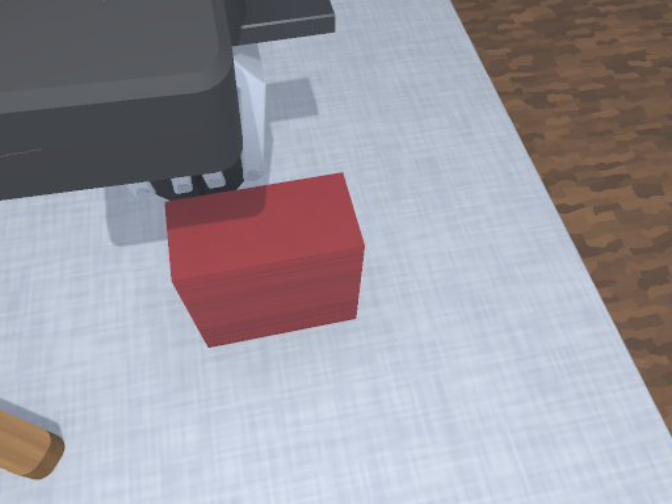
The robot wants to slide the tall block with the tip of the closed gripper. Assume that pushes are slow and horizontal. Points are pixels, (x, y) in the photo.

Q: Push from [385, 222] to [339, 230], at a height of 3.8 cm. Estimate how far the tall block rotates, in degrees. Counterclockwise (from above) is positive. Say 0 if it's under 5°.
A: 0
